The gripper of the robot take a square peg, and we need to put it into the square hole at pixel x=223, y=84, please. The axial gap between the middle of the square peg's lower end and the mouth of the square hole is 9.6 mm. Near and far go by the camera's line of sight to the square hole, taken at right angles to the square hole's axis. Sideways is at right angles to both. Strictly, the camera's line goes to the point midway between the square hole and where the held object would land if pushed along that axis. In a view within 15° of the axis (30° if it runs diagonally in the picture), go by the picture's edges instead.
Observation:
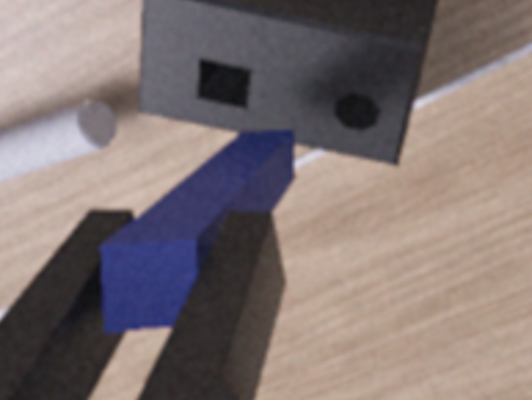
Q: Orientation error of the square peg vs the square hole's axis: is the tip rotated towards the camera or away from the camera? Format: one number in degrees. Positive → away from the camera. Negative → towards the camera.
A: 27
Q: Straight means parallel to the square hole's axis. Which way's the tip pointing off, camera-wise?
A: Away from the camera.
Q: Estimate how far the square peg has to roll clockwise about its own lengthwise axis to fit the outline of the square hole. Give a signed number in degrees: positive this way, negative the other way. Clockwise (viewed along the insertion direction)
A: 14
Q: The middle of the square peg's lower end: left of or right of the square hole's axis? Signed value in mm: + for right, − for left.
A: 15.3
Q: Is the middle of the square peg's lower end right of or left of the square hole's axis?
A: right
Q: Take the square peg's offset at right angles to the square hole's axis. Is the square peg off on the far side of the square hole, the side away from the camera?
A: Yes
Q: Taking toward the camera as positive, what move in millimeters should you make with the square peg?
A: 4.4 mm
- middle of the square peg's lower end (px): (268, 155)
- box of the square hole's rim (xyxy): [196, 57, 251, 109]
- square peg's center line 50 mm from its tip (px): (208, 221)
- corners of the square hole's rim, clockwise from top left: (199, 57), (251, 69), (247, 109), (196, 98)
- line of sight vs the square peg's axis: 15 degrees
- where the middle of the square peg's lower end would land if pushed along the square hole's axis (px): (281, 128)
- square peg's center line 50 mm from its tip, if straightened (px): (175, 350)
